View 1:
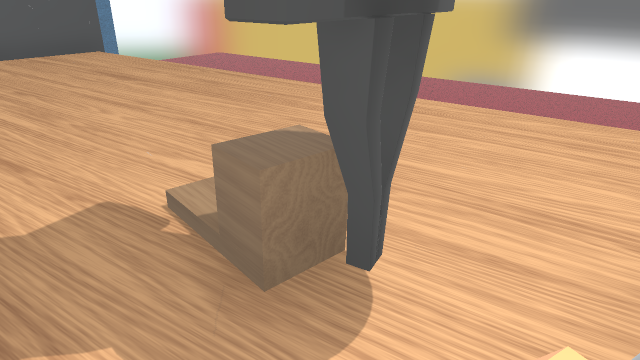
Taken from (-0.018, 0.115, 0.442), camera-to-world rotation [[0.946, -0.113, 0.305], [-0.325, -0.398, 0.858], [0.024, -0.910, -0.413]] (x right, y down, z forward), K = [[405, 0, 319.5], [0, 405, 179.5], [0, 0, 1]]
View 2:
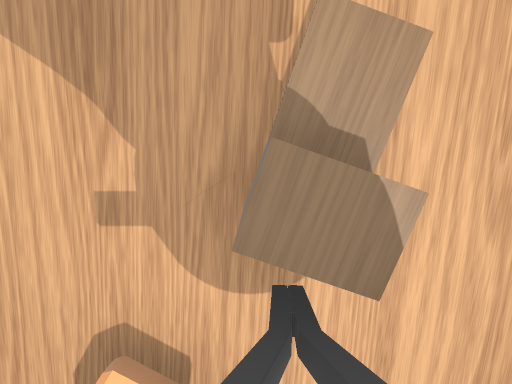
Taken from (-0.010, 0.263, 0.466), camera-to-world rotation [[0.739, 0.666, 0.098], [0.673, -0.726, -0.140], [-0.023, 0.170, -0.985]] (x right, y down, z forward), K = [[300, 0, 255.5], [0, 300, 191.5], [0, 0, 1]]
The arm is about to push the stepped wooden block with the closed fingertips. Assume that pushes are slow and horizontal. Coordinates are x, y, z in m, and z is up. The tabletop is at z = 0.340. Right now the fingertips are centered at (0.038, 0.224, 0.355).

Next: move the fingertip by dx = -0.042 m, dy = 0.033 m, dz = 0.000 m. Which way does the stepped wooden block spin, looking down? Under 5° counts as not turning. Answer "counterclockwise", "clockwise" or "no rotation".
clockwise
